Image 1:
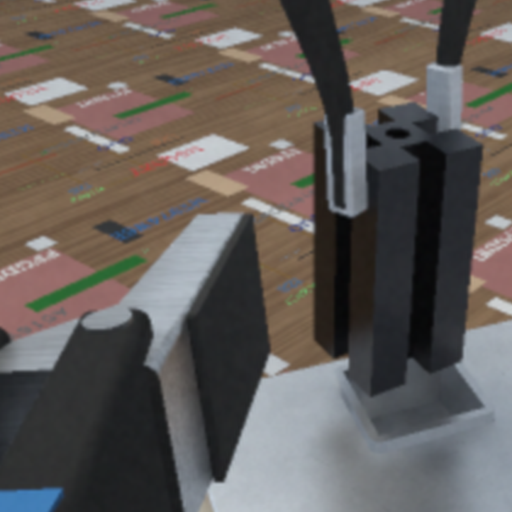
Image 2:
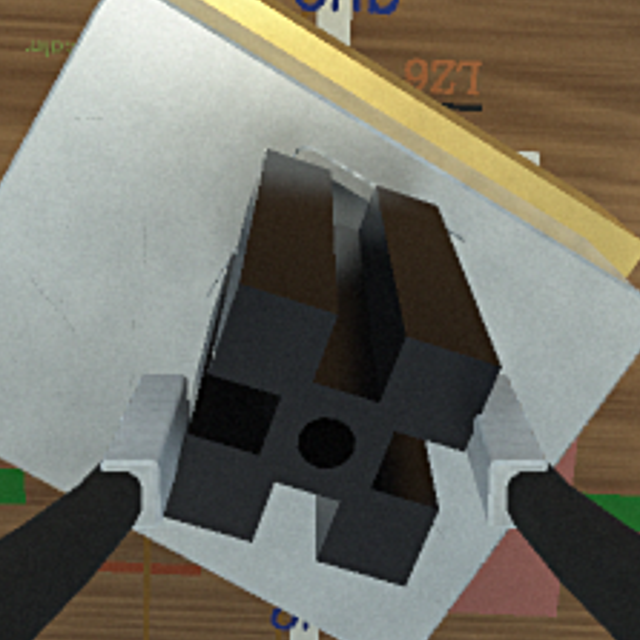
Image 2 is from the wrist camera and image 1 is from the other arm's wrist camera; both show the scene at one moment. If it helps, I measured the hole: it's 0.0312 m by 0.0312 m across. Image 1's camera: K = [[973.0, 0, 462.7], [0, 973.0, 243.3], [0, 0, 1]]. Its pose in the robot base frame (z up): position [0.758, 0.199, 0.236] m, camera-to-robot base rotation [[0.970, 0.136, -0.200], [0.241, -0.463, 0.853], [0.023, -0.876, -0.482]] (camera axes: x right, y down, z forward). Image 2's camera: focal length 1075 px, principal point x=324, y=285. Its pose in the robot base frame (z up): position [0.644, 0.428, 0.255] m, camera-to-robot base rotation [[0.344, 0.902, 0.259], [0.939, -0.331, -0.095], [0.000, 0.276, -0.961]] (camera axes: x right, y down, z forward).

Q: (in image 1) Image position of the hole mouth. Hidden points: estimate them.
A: x=412, y=388
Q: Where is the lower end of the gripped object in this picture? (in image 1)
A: x=387, y=350
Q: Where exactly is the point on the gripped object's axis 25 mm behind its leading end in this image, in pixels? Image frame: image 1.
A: x=391, y=274
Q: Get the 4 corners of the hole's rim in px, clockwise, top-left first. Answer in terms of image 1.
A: x=342, y=371, x=441, y=347, x=485, y=407, x=379, y=436
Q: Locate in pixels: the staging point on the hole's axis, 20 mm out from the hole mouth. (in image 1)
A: x=412, y=329
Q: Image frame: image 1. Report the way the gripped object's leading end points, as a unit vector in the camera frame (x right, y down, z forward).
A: [-0.08, 0.86, 0.51]
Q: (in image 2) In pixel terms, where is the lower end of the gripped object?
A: x=323, y=258
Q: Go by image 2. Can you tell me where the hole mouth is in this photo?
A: x=335, y=280
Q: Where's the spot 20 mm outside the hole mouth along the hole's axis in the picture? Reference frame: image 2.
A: x=336, y=313
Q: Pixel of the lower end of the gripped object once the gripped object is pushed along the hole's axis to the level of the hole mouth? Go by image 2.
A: x=323, y=242
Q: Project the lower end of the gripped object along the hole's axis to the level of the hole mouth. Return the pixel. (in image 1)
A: x=387, y=383
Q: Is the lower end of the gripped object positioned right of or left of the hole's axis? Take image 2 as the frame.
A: left
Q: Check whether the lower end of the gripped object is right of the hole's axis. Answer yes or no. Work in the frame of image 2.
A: no
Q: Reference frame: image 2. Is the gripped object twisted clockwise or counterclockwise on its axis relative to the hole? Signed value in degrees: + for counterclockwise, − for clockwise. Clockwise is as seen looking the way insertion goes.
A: 13
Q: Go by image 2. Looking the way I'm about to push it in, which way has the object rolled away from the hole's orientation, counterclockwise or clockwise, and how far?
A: Counterclockwise, 13°.
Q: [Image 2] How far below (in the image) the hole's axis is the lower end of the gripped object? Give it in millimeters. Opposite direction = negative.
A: -7.1
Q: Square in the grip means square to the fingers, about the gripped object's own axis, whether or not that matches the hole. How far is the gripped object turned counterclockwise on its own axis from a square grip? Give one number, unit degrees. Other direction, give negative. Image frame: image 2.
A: -19
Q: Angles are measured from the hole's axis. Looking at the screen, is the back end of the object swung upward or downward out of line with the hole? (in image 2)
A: downward
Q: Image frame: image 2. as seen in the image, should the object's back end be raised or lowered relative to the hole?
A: it should be raised.
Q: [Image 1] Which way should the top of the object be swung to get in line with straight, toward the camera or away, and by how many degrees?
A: Away from the camera, 2°
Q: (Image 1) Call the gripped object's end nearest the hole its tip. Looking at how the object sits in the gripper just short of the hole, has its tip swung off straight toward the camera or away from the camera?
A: Its tip has swung 2° away from the camera.
